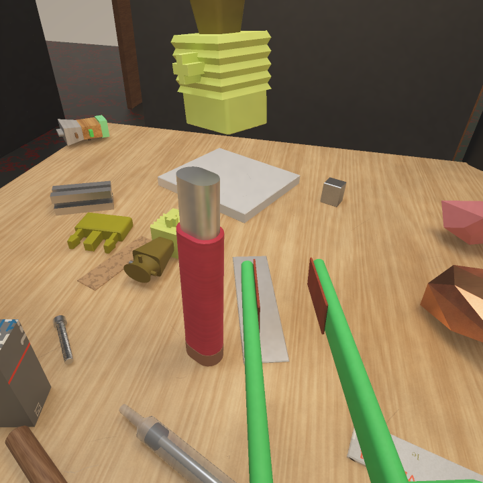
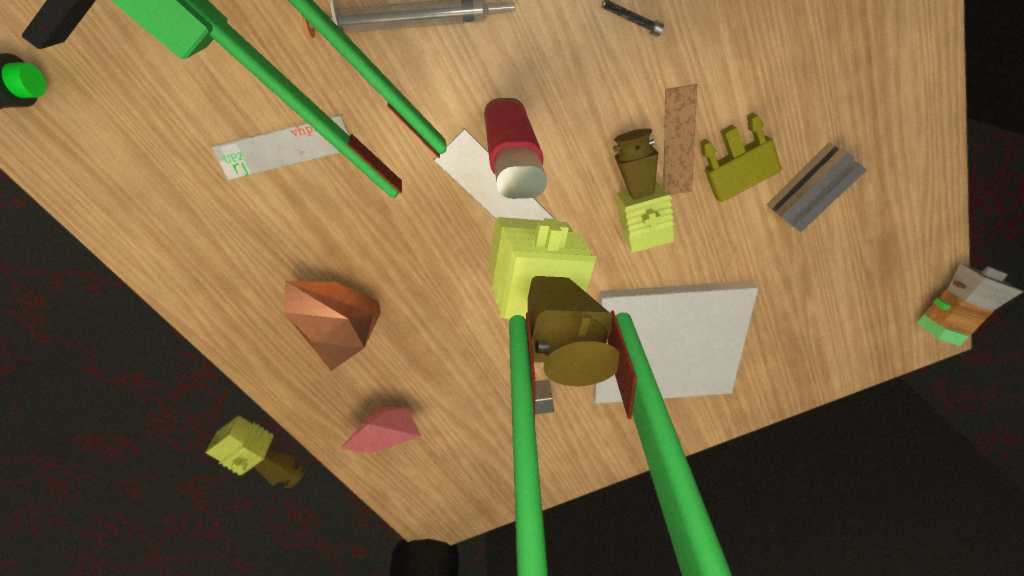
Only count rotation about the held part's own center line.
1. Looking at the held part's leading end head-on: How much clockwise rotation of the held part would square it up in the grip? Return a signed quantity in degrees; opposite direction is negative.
10
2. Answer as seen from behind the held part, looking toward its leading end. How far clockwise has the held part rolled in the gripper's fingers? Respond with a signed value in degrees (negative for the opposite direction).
10
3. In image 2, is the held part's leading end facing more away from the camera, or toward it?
away
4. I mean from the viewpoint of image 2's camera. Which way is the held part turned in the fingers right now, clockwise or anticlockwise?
clockwise
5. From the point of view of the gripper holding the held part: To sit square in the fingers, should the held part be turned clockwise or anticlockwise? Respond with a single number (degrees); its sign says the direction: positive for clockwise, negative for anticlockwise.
-10
